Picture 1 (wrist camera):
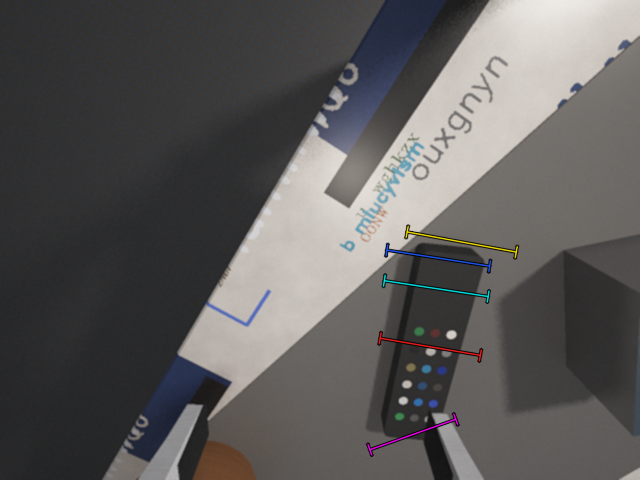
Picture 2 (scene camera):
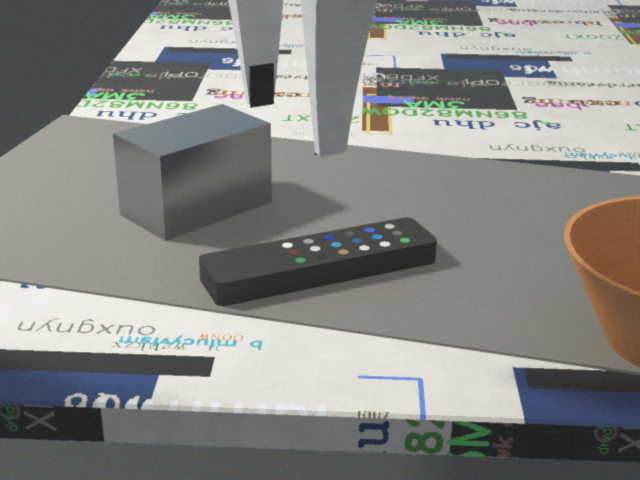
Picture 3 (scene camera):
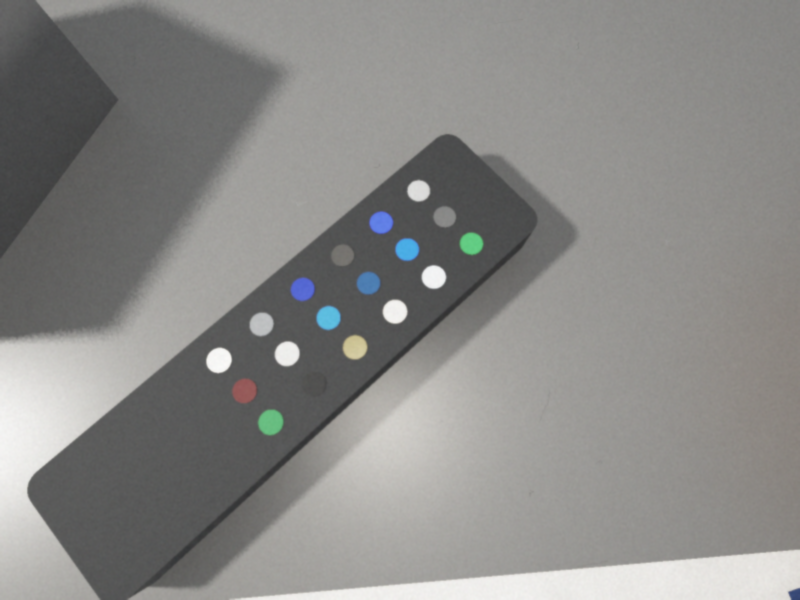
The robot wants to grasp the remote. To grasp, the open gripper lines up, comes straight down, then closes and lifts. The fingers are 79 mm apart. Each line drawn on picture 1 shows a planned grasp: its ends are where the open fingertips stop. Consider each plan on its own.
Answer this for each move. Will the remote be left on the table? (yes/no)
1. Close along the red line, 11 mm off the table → no
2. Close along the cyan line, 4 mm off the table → no
